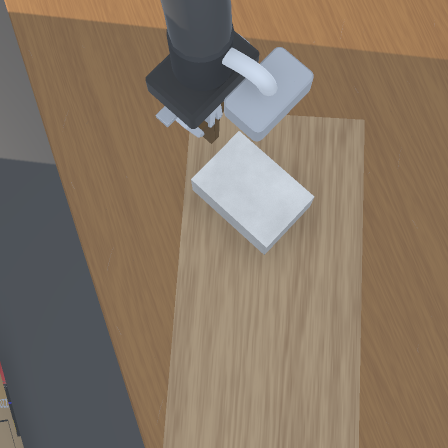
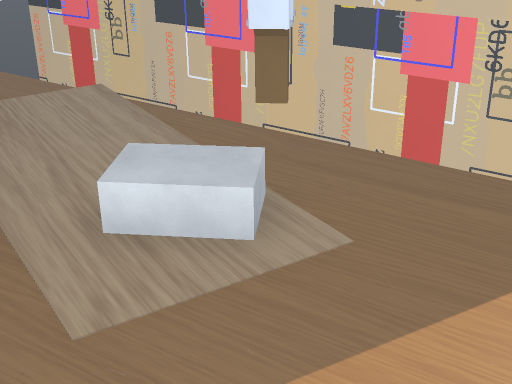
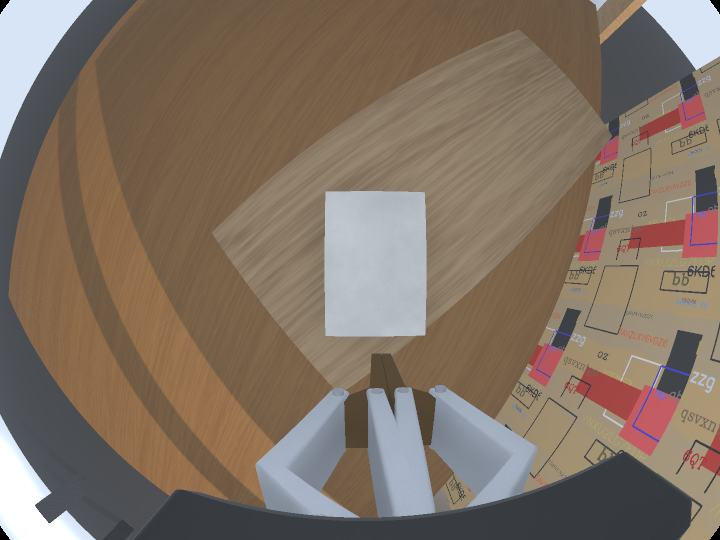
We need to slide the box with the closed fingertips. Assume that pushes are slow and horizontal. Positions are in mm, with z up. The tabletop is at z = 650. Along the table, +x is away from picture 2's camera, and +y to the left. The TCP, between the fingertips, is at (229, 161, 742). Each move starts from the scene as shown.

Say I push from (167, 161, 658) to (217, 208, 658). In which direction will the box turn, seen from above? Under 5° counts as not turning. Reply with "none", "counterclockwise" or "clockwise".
counterclockwise

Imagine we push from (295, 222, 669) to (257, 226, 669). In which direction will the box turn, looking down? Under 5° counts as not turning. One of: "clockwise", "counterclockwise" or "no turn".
no turn

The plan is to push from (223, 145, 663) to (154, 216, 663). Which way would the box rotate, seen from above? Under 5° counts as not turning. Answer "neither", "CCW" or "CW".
CW

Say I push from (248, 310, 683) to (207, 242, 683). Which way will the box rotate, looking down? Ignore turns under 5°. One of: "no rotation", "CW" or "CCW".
CCW

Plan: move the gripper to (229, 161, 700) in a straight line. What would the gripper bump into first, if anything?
Nothing

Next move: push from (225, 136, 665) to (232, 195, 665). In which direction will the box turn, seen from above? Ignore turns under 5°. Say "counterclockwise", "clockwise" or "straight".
straight

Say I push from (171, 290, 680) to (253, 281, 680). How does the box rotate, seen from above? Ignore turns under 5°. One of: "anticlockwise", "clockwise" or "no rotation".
clockwise

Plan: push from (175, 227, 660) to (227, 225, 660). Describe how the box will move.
It slides along with almost no turn.

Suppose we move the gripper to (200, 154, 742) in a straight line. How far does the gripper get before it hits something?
All the way

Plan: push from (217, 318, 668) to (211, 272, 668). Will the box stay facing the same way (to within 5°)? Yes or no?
No
